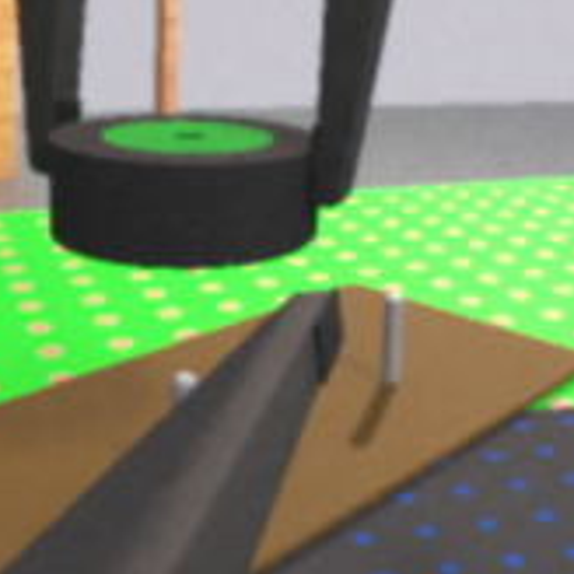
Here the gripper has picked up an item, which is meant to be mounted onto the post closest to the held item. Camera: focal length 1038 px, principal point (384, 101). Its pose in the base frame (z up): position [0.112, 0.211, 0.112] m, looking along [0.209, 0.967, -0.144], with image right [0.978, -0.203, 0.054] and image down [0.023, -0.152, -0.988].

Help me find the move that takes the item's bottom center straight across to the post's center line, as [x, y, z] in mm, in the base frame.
[0.1, -5.8, 0.0]

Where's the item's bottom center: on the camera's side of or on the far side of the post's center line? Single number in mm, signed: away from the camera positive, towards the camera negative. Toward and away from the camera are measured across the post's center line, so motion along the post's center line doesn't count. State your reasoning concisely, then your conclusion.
Bottom at (186, 230), post at (183, 376)
Gap along the axis ≈ 28.4 mm
Pushed straight on, it lands at (182, 364)
Its miss has a component of 11.4 px away from the camera
Scale that way ≈ 1.98 px/mm
Offset = 11.4 / 1.98 = 5.8 mm
=> 5.8

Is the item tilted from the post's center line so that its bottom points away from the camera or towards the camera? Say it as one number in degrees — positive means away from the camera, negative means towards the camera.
0

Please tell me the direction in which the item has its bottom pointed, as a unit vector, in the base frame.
[0.00, 0.00, -1.00]

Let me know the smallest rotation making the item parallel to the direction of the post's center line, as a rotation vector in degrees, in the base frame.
[0, 0, 0]
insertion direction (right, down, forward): [-0.05, 0.99, 0.14]
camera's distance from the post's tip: 21.9 cm
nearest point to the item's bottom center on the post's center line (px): (187, 238)
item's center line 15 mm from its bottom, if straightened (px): (188, 158)
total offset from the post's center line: 5.8 mm
